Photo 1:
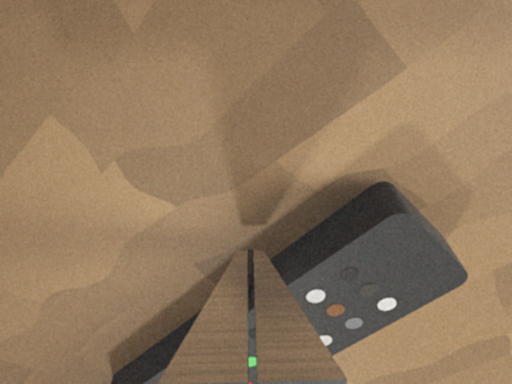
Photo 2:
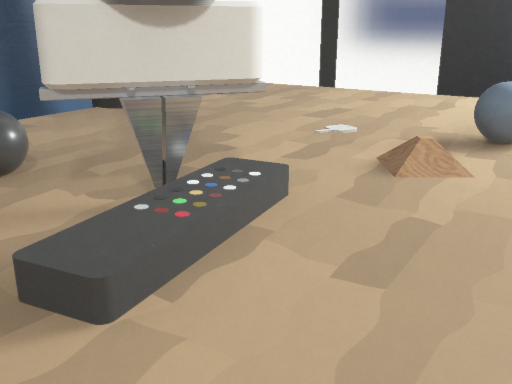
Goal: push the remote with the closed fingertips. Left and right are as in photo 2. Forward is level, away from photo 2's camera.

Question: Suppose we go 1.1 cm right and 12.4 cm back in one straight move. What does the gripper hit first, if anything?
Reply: The remote
